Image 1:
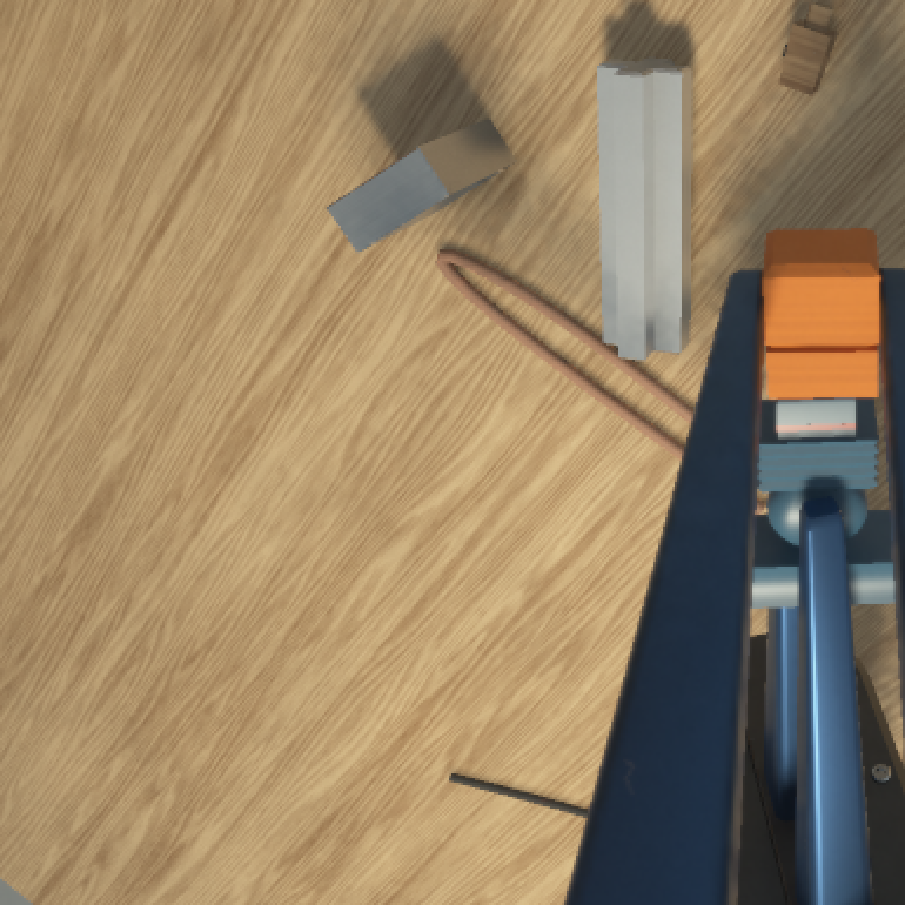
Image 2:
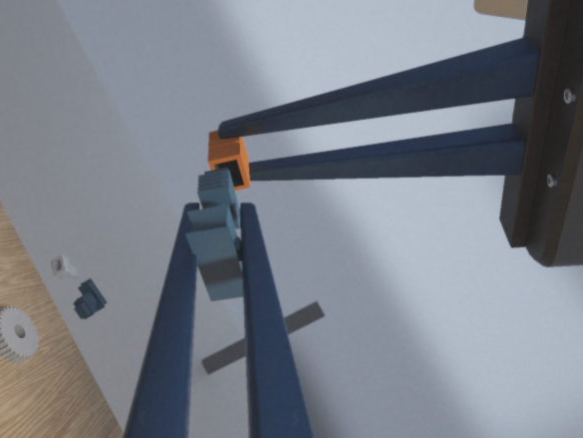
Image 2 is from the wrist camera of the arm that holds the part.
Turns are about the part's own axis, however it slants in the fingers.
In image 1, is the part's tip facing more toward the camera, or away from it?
toward

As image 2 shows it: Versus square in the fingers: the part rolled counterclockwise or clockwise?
counterclockwise

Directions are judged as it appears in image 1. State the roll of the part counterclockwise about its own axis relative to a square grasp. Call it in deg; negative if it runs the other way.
-13

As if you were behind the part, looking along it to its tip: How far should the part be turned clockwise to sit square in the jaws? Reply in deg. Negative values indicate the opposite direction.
13

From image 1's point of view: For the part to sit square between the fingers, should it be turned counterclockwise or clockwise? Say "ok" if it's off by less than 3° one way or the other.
counterclockwise
